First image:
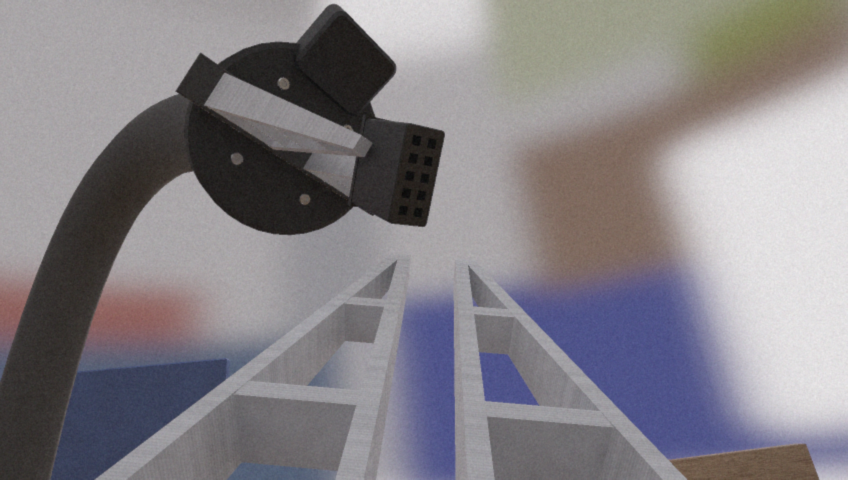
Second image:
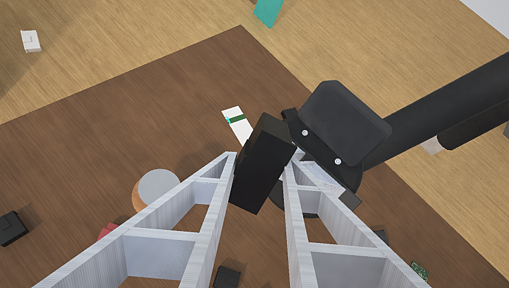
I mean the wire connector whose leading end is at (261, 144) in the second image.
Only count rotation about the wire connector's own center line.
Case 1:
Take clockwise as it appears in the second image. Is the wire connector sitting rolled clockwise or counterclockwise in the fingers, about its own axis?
clockwise
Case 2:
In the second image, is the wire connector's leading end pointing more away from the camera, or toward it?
away
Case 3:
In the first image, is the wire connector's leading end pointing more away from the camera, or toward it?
toward
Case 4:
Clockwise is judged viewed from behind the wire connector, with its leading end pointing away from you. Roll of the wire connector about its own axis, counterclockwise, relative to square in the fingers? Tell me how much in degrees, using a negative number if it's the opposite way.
-24
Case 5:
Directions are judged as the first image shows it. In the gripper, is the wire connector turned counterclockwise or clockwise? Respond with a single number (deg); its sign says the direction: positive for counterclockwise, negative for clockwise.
24
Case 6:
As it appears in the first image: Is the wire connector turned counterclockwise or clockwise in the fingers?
counterclockwise
